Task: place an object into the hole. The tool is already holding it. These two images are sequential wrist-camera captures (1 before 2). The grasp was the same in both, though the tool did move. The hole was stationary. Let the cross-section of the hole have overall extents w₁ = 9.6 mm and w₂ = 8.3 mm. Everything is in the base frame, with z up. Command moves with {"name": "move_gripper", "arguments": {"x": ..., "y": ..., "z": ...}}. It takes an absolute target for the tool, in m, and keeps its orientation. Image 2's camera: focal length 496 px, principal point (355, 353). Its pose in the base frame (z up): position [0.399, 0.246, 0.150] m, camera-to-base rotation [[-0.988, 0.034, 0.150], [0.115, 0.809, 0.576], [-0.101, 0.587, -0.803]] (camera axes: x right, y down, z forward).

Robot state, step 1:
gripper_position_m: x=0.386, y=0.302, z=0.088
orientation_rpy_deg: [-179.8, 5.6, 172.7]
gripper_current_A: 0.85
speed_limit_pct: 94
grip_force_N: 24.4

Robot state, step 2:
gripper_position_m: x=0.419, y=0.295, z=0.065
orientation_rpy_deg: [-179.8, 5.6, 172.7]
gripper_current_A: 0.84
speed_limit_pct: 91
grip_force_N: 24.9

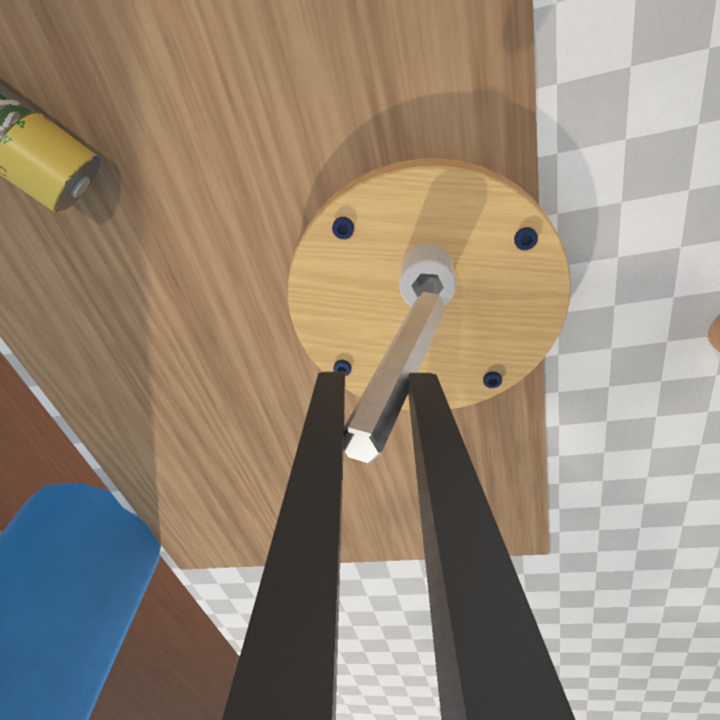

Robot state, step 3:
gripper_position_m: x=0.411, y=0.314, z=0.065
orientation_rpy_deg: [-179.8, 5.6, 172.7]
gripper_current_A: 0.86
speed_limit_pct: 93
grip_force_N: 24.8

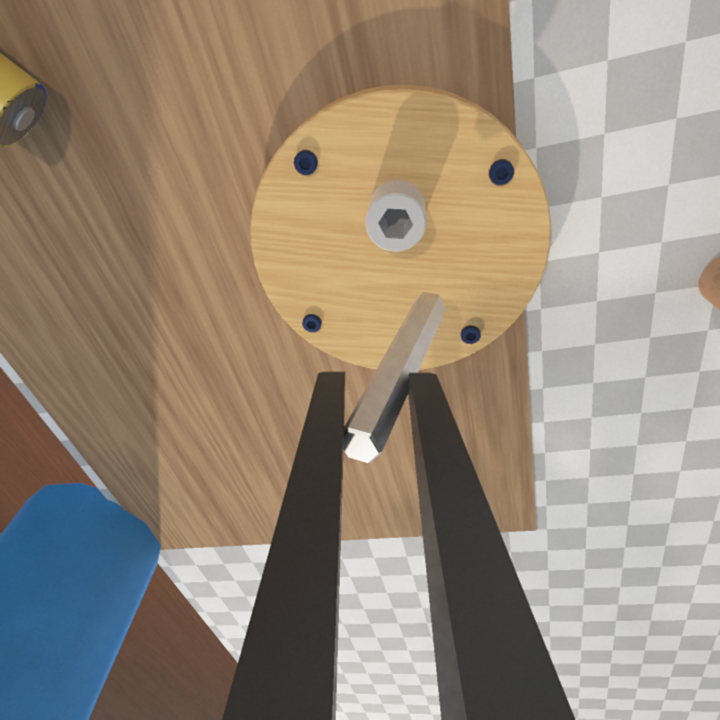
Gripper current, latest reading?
0.86 A
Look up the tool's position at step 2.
x=0.419, y=0.295, z=0.065
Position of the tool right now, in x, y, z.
x=0.411, y=0.314, z=0.065
